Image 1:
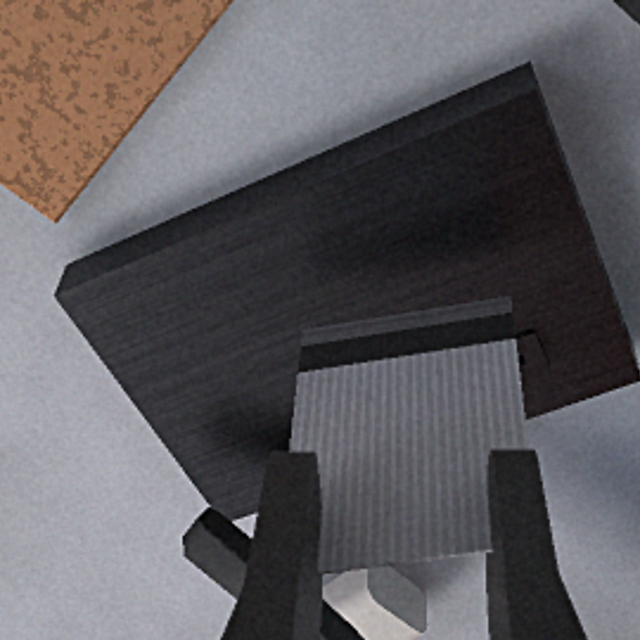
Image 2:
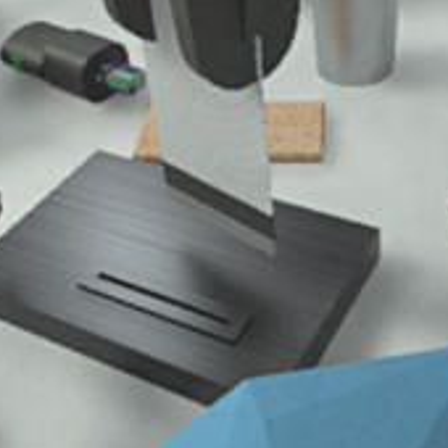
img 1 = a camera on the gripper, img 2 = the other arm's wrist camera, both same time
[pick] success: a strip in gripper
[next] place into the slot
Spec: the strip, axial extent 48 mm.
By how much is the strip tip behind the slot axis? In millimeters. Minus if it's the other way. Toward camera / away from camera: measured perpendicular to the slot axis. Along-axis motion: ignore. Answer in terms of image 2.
11

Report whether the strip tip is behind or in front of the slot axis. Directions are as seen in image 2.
Behind

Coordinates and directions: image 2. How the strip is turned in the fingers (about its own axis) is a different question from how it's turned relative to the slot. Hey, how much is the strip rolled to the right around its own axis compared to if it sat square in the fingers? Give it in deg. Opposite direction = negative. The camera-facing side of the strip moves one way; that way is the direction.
10

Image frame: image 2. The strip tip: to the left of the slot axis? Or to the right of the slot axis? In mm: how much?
Right, 13 mm

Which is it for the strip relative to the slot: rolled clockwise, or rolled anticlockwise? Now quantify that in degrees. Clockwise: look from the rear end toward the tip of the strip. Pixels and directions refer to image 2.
Clockwise, 13 degrees

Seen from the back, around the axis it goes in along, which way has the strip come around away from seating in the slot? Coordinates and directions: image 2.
Clockwise

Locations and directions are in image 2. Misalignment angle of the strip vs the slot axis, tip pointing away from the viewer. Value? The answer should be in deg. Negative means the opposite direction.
0

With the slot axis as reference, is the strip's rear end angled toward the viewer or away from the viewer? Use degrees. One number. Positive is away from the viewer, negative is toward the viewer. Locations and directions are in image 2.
0

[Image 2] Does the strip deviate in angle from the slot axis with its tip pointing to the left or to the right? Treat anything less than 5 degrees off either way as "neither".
neither
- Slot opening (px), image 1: (430, 392)
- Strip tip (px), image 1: (405, 315)
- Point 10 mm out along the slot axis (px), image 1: (431, 434)
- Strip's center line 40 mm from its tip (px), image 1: (405, 511)
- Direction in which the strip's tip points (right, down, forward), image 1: [0.01, -0.70, 0.71]
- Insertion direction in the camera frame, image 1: [0.01, -0.70, 0.71]
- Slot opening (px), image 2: (161, 297)
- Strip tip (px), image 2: (219, 225)
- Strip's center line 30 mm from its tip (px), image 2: (202, 94)
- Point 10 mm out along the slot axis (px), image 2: (153, 257)
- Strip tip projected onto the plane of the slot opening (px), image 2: (222, 246)
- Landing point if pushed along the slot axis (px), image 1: (405, 293)
